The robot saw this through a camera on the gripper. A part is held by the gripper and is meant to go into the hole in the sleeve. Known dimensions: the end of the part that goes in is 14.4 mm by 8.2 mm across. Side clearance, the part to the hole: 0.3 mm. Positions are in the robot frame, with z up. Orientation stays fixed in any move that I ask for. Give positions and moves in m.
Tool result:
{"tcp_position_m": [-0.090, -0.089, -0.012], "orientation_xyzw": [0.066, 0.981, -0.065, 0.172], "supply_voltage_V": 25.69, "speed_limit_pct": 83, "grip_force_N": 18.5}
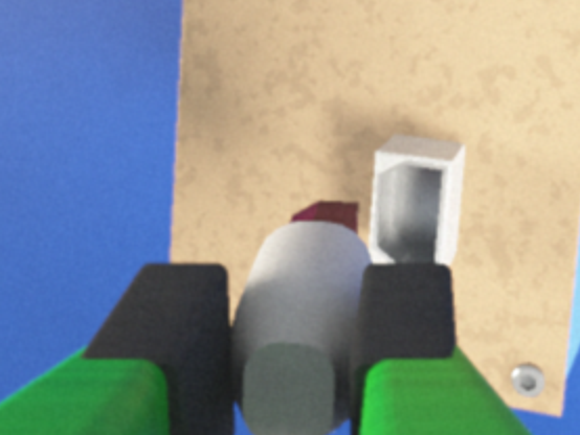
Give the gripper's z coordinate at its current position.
-0.012 m

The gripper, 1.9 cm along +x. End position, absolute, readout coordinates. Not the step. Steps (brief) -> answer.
Now at [-0.090, -0.089, -0.012]
Move by [0.019, 0.000, 0.000]
x: -0.090 + 0.019 = -0.071
y: -0.089 + 0.000 = -0.089
z: -0.012 + 0.000 = -0.012
Answer: [-0.071, -0.089, -0.012]

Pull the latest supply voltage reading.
25.69 V
